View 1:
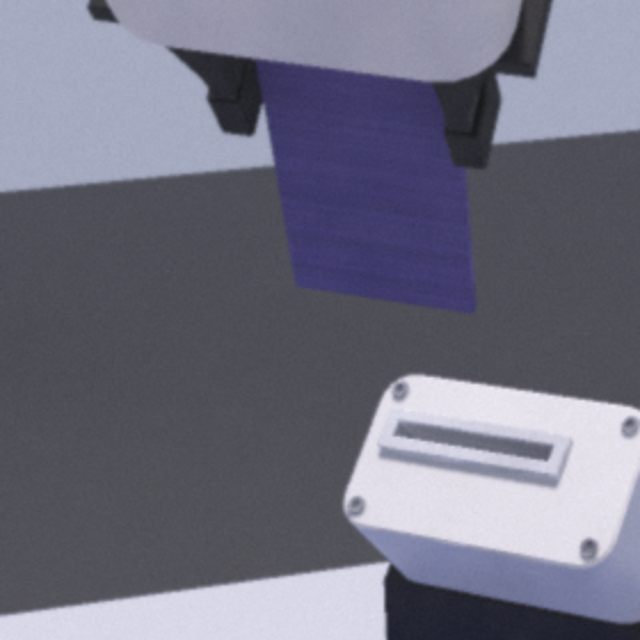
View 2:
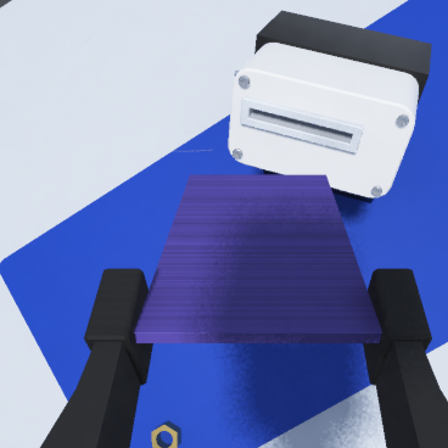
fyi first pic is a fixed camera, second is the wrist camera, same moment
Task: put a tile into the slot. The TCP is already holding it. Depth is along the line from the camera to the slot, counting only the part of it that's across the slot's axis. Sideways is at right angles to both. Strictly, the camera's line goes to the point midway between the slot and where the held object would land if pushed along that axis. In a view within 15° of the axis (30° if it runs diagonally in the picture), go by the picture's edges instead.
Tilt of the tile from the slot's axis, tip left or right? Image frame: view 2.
Left
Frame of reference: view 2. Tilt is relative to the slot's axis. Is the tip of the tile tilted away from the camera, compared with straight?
Yes
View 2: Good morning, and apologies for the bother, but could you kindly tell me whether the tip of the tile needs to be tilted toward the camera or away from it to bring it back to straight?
Toward
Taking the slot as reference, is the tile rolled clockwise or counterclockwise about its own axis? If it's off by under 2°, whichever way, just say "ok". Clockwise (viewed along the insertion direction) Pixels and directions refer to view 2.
Counterclockwise
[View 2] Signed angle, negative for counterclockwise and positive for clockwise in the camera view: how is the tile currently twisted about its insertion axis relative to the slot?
-9°
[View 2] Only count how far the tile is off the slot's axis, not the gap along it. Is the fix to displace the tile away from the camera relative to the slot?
Yes
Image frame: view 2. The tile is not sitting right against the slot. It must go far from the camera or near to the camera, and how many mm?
Far from the camera, by 8 mm.
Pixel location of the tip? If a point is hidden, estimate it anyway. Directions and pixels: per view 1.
(385, 296)
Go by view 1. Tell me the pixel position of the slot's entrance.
(471, 440)
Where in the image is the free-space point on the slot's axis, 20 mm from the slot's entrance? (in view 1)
(441, 405)
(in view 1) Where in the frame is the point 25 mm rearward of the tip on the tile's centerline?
(377, 229)
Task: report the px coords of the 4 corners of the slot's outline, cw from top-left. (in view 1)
(397, 420), (553, 445), (547, 461), (392, 435)
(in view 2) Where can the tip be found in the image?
(258, 178)
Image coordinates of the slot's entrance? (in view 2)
(299, 126)
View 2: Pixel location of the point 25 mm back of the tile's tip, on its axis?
(258, 211)
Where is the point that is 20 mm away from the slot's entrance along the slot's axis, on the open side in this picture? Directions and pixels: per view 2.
(287, 147)
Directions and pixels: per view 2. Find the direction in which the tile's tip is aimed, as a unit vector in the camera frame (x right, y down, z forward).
[0.00, -0.55, 0.83]
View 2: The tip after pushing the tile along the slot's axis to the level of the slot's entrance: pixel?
(300, 105)
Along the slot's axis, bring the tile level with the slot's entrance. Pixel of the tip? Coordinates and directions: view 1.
(478, 409)
